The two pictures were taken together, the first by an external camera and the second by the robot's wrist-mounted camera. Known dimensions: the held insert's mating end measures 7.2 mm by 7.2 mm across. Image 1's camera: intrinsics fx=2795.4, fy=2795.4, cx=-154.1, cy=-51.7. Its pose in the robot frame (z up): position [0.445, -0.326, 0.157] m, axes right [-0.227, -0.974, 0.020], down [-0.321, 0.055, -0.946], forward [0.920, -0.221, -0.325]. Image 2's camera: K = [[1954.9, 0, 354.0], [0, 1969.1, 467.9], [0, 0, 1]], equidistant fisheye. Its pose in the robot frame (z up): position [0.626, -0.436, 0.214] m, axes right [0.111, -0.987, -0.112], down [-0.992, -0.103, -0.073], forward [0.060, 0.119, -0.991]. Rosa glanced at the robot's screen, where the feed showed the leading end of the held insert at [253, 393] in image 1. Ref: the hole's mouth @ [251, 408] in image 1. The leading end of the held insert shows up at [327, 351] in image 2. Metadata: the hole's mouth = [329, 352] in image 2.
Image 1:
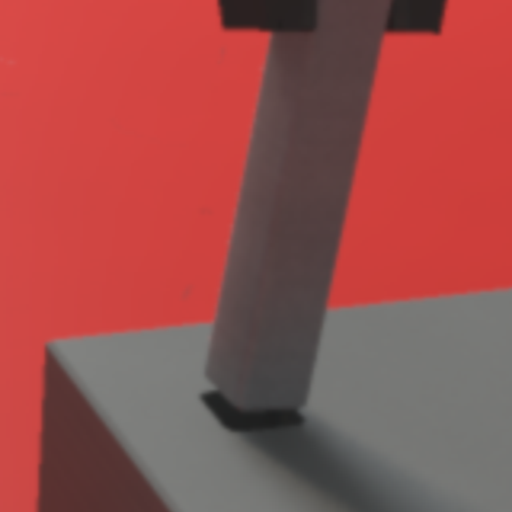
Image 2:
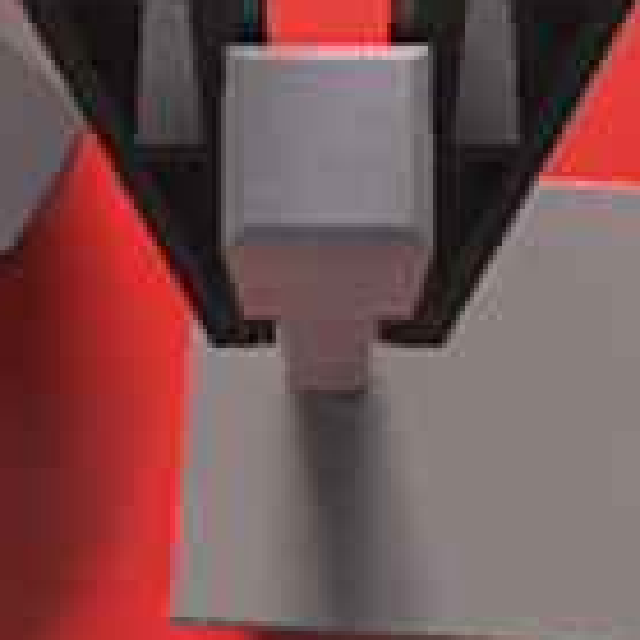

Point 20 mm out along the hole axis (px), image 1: [267, 195]
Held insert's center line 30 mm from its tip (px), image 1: [320, 67]
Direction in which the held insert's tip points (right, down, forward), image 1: [-0.14, 0.95, 0.29]
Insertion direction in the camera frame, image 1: [-0.02, 0.95, 0.32]
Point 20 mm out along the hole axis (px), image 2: [298, 319]
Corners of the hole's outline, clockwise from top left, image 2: [290, 308], [374, 312], [368, 396], [285, 392]
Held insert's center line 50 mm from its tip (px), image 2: [327, 252]
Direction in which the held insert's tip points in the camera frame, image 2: [-0.01, 0.06, 1.00]
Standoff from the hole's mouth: 1 mm
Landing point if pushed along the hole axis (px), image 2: [330, 353]
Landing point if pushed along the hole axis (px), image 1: [252, 408]

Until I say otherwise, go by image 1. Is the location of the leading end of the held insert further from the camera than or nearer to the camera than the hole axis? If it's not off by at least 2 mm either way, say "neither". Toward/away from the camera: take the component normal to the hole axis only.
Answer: neither

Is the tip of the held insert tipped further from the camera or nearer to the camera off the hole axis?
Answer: Nearer

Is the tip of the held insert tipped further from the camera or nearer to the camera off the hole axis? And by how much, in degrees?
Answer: Nearer, 3°

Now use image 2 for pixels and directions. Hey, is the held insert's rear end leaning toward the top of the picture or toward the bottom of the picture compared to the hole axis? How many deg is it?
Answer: 0°
